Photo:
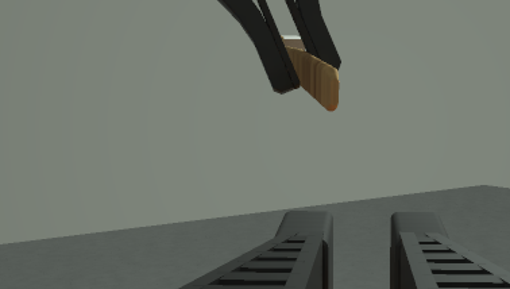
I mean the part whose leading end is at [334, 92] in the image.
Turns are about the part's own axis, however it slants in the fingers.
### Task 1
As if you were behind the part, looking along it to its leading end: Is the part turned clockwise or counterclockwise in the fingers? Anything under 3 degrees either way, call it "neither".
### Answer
Counterclockwise
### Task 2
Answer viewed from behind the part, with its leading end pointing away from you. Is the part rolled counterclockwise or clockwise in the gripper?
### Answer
Counterclockwise
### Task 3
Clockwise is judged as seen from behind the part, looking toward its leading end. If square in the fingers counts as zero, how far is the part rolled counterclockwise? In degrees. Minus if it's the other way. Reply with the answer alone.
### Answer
21
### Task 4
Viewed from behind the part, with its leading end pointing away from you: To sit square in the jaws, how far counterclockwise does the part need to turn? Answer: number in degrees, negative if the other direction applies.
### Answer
-21
